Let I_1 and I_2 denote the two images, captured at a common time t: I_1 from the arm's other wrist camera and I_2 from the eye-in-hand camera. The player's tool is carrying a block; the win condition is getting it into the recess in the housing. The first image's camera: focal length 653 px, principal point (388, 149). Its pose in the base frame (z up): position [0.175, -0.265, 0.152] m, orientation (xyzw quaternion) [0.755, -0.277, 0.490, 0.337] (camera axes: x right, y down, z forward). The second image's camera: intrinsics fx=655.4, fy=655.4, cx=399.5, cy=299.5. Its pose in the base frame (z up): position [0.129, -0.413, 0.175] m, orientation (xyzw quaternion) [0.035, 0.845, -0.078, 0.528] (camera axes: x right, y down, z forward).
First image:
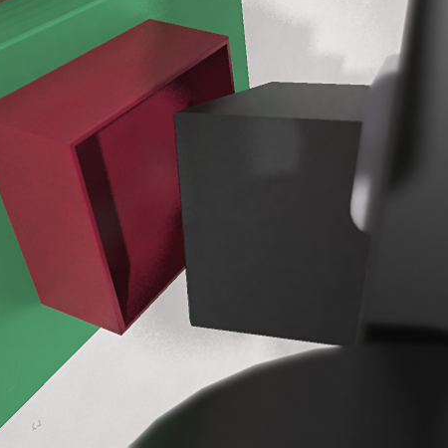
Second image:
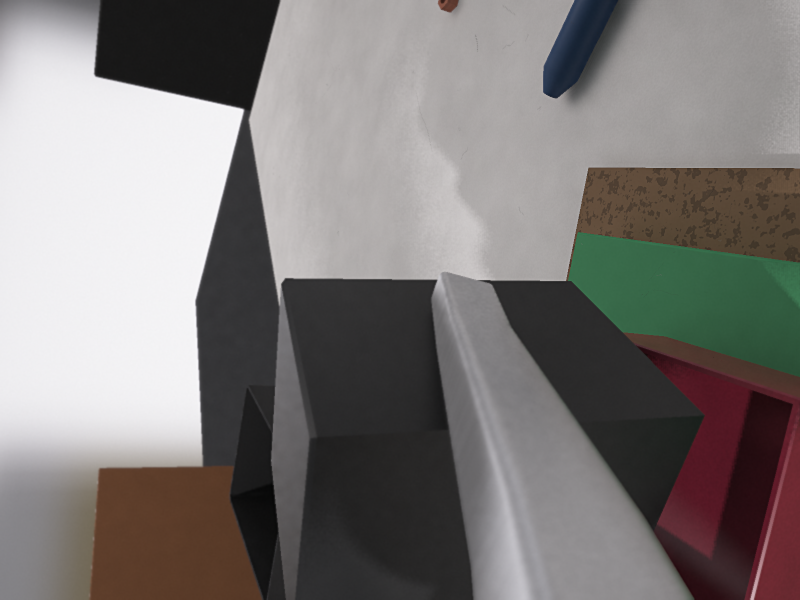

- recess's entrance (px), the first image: (178, 180)
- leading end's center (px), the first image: (232, 190)
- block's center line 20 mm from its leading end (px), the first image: (300, 196)
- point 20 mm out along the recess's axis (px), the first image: (243, 200)
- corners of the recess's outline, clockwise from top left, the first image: (74, 146), (227, 43), (244, 202), (125, 327)
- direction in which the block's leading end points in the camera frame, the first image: [-0.97, -0.06, 0.24]
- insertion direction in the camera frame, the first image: [-0.93, -0.24, 0.29]
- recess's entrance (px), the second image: (651, 479)
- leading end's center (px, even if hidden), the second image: (597, 432)
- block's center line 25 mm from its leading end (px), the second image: (501, 438)
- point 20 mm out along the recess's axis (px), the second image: (584, 481)
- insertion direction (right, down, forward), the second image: [0.90, 0.09, 0.43]
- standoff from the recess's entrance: 9 mm
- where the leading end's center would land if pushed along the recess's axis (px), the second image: (627, 433)
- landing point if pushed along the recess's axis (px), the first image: (204, 182)

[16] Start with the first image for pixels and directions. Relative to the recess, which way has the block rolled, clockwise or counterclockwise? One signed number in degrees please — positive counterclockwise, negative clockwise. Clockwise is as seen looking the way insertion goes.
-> -19

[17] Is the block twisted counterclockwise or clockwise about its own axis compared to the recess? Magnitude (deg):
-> 19° clockwise

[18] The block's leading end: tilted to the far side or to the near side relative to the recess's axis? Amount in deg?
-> 1° to the near side

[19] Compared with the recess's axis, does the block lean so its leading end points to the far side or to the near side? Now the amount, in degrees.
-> 1° to the near side

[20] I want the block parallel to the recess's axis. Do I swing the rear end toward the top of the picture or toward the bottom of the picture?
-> down

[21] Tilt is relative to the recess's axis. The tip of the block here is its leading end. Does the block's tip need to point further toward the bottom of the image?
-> No

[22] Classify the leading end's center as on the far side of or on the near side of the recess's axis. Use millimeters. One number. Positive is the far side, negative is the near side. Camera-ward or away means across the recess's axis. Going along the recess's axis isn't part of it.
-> 12

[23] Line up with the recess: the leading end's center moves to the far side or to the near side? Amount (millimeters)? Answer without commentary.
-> 12 mm to the near side

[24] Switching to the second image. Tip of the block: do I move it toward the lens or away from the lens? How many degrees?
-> Away from the lens, 11°

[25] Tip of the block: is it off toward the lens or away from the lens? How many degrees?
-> Toward the lens, 11°

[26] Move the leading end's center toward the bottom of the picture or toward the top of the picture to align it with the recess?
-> down

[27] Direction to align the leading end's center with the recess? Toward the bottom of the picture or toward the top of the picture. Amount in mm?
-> 11 mm down
